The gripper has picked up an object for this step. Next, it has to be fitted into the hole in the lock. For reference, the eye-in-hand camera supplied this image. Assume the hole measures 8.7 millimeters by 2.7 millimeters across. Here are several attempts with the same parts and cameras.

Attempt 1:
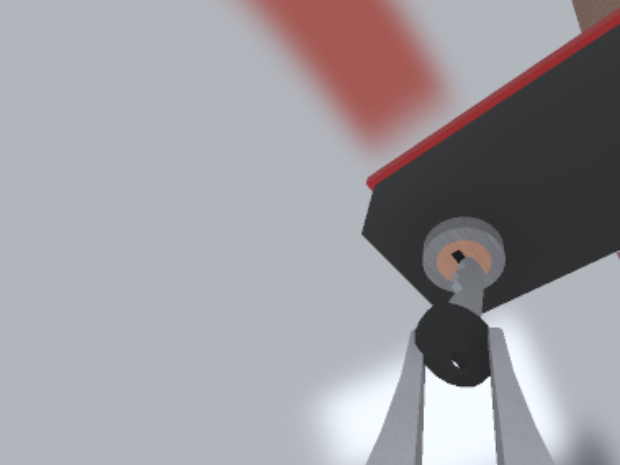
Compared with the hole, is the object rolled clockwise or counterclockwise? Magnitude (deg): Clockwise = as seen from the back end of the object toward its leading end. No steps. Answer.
Counterclockwise, 27°
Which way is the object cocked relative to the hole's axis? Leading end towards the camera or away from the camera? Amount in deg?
Away, 2°
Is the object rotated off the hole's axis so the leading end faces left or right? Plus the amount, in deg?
Right, 7°

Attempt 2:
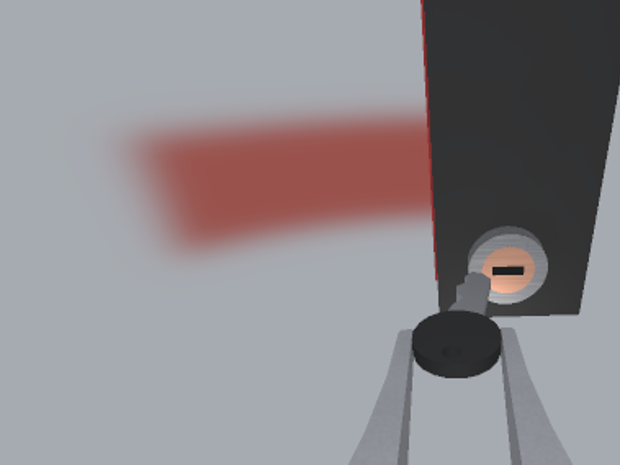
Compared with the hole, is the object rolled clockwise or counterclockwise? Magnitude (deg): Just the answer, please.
0°
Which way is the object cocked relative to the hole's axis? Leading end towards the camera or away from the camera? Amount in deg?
Away, 4°
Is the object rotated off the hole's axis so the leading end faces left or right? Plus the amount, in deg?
Right, 11°
